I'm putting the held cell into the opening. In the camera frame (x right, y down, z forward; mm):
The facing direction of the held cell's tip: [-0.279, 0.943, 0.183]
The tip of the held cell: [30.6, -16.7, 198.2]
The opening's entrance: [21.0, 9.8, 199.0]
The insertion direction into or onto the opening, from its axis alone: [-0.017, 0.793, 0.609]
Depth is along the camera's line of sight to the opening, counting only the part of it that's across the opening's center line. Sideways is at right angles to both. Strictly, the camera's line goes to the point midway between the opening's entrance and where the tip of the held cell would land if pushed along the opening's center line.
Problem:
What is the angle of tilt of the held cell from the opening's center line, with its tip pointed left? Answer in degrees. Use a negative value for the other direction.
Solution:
11
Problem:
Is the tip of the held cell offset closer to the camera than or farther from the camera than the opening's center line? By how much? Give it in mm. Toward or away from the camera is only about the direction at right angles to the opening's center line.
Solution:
Farther, 16.8 mm
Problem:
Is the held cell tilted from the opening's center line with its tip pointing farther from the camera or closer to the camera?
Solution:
Closer
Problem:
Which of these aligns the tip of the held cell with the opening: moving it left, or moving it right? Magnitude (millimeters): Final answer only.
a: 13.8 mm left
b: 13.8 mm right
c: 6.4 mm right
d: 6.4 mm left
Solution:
d
